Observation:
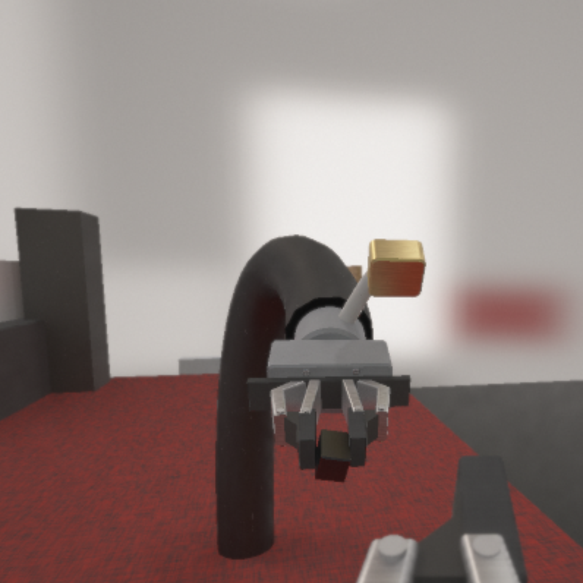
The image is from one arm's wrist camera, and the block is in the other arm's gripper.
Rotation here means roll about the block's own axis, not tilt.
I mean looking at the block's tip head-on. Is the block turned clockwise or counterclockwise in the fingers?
clockwise
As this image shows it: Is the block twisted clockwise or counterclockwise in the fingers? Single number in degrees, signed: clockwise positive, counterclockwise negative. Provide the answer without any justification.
+13
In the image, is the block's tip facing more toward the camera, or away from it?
toward
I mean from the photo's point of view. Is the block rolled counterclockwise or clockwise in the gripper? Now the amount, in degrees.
clockwise, 13°
